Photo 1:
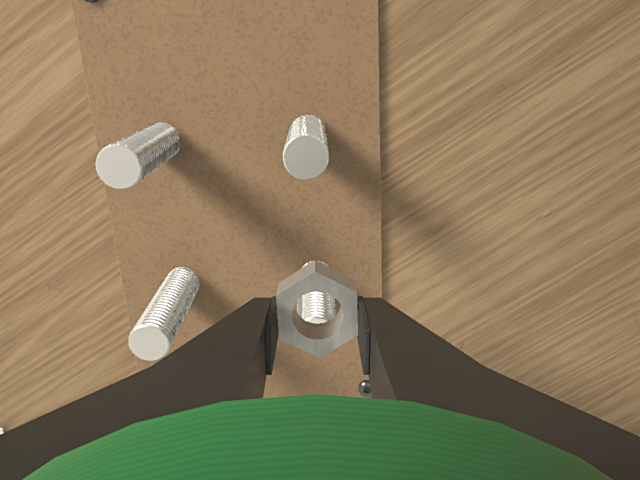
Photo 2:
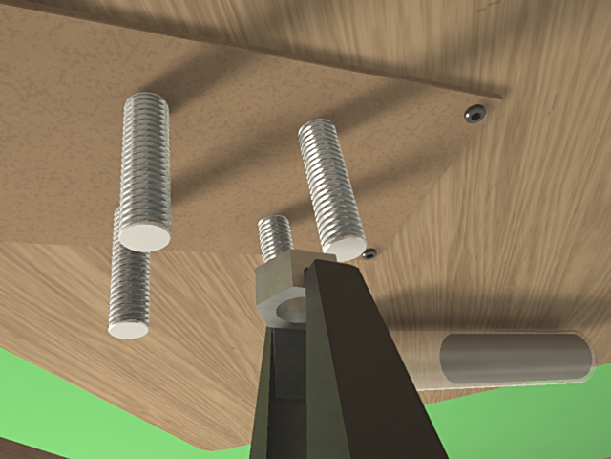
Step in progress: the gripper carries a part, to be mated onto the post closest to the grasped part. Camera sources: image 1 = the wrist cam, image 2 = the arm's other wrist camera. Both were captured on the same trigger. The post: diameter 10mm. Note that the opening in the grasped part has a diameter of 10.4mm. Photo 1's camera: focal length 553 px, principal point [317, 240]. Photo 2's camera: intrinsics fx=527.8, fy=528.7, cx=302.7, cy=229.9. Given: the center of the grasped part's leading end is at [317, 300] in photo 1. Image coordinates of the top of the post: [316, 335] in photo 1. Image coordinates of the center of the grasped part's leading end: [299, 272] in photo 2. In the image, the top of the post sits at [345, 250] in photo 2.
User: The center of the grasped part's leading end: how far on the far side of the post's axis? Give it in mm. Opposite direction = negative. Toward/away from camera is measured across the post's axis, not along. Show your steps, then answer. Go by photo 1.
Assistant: Photo 1: leading end at [317, 300], post at [316, 335]
Photo 2: leading end at [299, 272], post at [345, 250]
Let g be the gap along the axis, d the offset away from photo 1's camera, and s the offset to the right in photo 1
s ≈ 0.3 mm
In photo 1 it looks -7.3 mm out along the axis: 0.48 g + 0.88 d = -7.3
In photo 2 it looks 2.2 mm out along the axis: 0.85 g + 0.28 d - 0.44 s = 2.2
Solving: g = 6.7 mm, d = -11.9 mm
Answer: -11.9
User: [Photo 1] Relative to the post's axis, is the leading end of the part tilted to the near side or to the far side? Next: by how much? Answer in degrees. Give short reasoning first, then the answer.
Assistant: Leading end at [317, 300]
10 mm back along its center line: [317, 318]
If it were straight, that would be at [317, 322]
The difference has a component of 4.1 px to the near side
At about 4.53 px/mm, that's 4.1 / 4.53 = 0.9 mm
Its tail end leans asin(0.9 / 10) = 5° that way, so its leading end points to the far side
Answer: 5 deg to the far side
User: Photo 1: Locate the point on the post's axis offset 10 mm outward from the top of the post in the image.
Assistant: [316, 358]
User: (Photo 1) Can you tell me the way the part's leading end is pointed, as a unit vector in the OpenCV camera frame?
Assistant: [0.00, -0.24, 0.97]
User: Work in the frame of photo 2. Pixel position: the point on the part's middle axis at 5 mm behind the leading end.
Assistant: [301, 294]
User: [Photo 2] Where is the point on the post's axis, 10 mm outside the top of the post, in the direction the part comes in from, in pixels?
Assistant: [355, 290]
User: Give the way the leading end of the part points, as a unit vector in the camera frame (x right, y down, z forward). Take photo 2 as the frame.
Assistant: [-0.07, -0.80, 0.60]
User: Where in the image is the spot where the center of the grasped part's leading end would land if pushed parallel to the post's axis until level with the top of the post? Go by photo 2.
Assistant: [294, 244]
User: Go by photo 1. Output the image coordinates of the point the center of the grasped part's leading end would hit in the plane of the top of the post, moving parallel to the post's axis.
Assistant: [317, 288]
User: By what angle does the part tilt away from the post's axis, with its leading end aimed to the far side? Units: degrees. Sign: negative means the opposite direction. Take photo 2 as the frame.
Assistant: 2
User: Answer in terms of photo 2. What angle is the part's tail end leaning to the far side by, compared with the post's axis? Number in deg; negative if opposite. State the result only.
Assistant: -2
